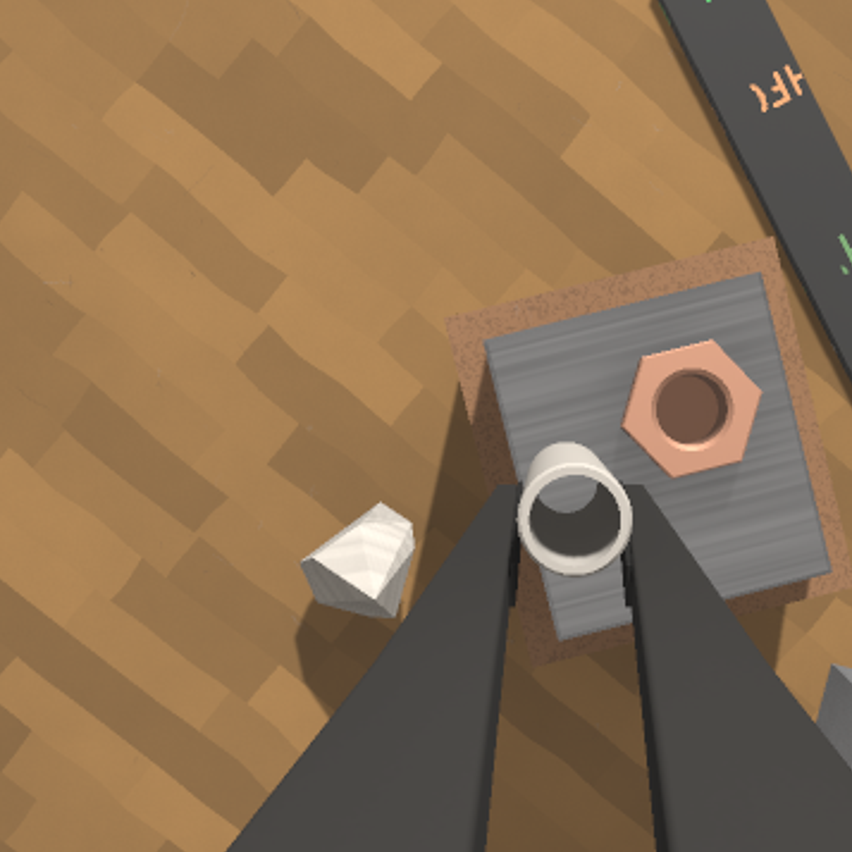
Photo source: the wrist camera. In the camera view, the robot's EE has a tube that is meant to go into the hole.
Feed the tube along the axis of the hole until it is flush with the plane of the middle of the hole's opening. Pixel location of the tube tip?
x=565, y=473
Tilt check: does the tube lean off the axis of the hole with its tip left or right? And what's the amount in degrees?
1° left
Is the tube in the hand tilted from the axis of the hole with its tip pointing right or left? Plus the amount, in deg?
1° left
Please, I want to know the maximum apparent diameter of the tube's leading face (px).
79
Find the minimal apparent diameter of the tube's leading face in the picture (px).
78
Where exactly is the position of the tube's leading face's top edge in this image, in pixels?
x=566, y=442
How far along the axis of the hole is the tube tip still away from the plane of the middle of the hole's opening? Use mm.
Unclear when looking along the axis: probably 17 to 40 mm. A look from the side would settle it.
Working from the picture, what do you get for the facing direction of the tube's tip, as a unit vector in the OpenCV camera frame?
[-0.03, -0.05, 1.00]
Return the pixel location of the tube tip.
x=566, y=481
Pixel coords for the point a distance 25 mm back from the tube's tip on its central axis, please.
x=568, y=493
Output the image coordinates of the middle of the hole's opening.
x=692, y=409
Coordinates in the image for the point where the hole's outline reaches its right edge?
x=728, y=409
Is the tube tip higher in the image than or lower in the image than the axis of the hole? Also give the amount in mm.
12.4 mm lower
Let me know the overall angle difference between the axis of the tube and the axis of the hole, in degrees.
1
